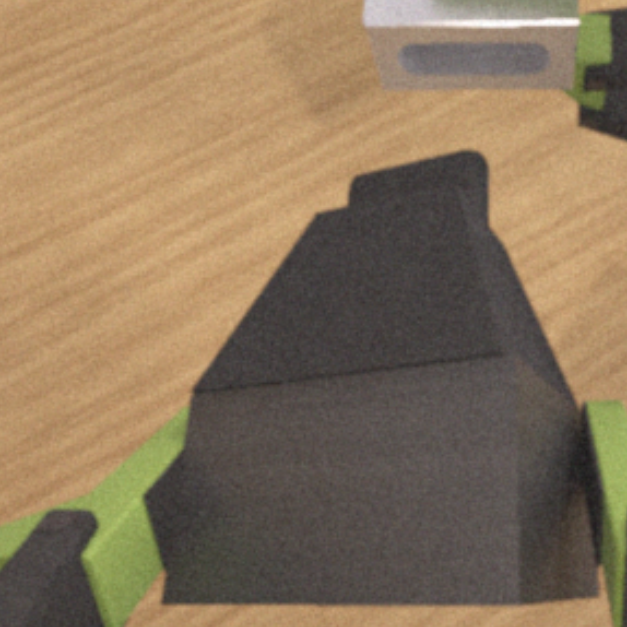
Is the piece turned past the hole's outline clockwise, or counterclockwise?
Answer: counterclockwise
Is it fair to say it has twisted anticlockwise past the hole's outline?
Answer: Yes
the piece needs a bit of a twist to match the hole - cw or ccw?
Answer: cw
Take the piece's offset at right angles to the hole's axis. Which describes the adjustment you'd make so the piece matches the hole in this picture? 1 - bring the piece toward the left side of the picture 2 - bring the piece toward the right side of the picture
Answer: 2
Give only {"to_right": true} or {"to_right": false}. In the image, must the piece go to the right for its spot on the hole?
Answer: {"to_right": true}
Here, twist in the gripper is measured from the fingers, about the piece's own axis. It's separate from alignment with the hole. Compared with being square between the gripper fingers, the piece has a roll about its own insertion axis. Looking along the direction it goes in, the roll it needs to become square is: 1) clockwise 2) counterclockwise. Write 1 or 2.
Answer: 1
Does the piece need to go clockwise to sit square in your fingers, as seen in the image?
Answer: Yes
